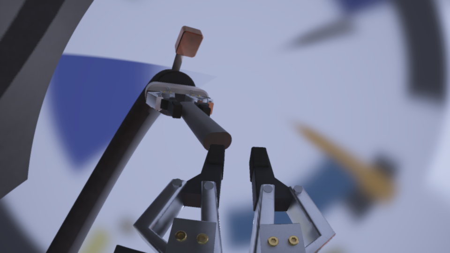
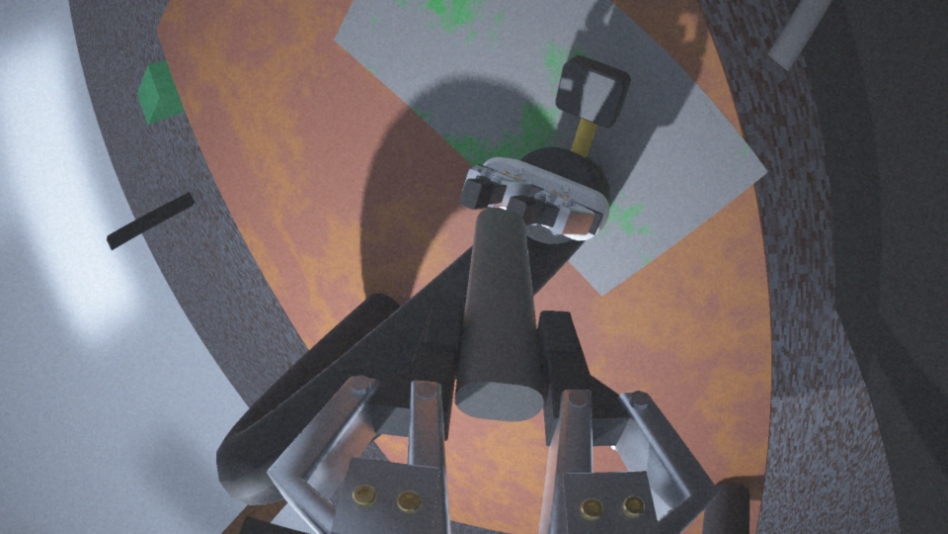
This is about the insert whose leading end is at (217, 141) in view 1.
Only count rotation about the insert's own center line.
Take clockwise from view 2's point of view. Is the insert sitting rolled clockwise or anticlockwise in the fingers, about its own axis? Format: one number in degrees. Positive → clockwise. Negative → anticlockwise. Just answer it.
5

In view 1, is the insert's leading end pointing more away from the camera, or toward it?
Toward

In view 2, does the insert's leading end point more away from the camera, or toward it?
Away

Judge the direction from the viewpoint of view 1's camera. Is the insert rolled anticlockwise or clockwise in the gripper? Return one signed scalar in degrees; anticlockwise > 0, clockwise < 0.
5
